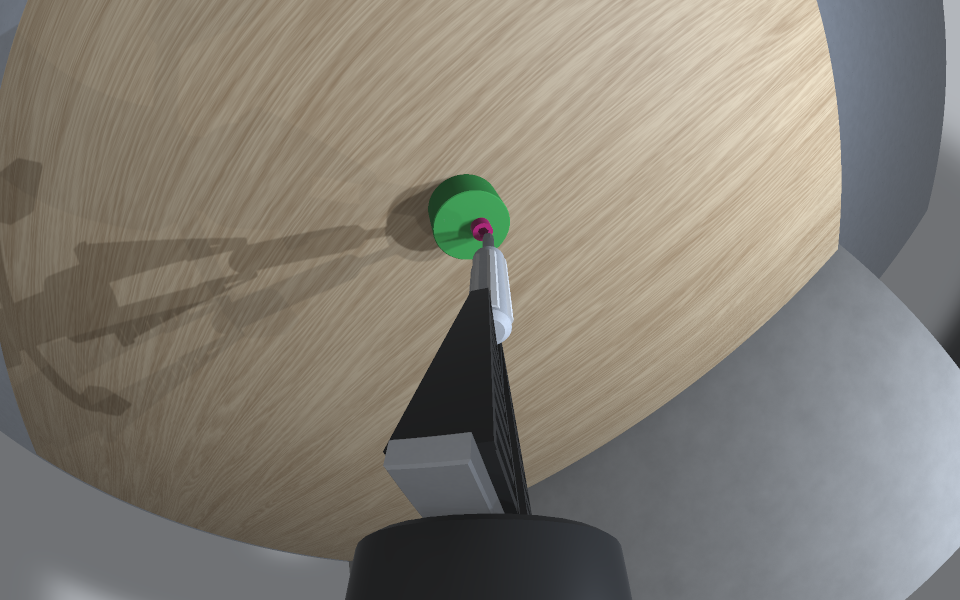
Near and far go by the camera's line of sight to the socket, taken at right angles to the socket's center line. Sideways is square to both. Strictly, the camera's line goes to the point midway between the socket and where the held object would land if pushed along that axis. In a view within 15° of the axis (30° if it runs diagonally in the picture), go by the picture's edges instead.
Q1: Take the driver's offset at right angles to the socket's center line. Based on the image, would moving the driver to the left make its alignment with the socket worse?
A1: No
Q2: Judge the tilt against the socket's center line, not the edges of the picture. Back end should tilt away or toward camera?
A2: away
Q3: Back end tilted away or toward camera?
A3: toward
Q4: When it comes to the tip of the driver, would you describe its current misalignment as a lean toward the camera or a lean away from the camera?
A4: Away
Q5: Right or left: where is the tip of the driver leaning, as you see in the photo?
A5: right
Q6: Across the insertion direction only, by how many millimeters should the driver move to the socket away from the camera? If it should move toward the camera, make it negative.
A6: -3 mm
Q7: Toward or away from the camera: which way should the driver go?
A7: Toward the camera
